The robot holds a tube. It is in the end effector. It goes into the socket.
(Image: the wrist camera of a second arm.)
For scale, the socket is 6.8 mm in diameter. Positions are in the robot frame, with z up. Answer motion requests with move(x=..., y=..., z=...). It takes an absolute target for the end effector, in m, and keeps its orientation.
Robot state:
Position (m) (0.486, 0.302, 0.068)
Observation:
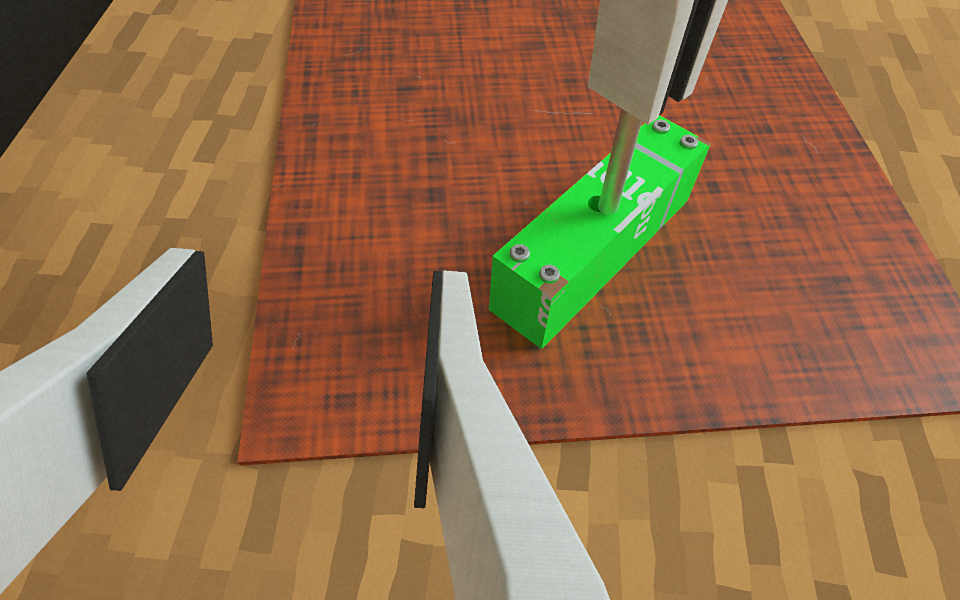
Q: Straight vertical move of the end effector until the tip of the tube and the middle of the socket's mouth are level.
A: move(x=0.486, y=0.302, z=0.067)
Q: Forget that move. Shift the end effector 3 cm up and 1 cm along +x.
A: move(x=0.496, y=0.302, z=0.098)
